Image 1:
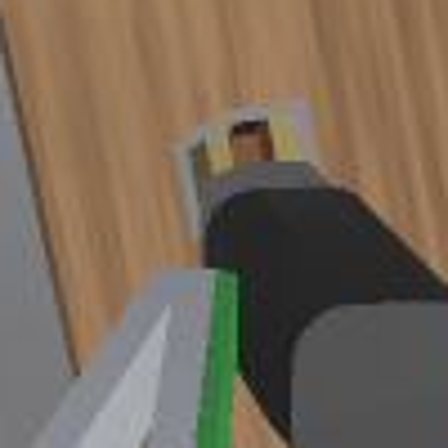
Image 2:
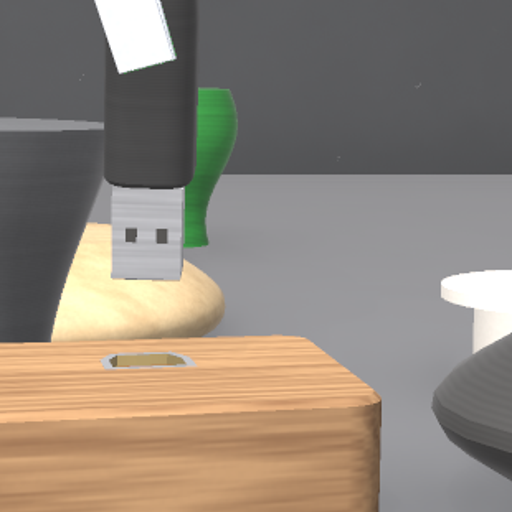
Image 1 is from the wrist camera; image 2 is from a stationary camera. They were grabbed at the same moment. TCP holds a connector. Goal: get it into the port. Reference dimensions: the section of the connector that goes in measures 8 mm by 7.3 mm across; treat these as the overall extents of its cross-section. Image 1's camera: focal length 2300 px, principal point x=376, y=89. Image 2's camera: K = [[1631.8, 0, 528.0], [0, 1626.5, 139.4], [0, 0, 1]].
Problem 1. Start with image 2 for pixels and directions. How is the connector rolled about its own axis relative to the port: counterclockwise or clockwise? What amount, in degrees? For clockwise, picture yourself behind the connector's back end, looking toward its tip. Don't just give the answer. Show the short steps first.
Across its tip, its midline runs from x=114, y=268 to x=182, y=270
Matched to the port, that would run from x=114, y=271 to x=182, y=268
So it's rolled about 12° clockwise
Final answer: Clockwise, 12 degrees
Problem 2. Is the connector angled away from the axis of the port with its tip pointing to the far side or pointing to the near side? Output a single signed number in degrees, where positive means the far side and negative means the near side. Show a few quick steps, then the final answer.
If it were straight, the connector would be seen about 83° from end-on
It's seen about 69° from end-on
Its back end leans 83 - 69 = 14° to the near side, so its tip points to the far side
Final answer: 14
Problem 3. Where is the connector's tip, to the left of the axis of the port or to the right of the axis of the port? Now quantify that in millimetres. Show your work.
Tip at x=148, y=269, port at x=146, y=360
Gap along the axis ≈ 11.2 mm
Pushed straight in, it lands at x=147, y=361
Its miss has a component of 0.8 px right
Scale that way ≈ 8.5 px/mm
Offset = 0.8 / 8.5 = 0.1 mm
Final answer: Right, 0.1 mm
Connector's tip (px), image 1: x=252, y=218
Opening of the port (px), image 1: x=250, y=180
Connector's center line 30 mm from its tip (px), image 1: x=355, y=349
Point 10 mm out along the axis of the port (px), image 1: x=242, y=216
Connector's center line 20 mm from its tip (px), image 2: x=151, y=110
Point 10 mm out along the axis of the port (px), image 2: x=147, y=278
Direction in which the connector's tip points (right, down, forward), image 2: [-0.08, 0.96, 0.28]
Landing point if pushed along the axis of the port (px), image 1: x=260, y=178
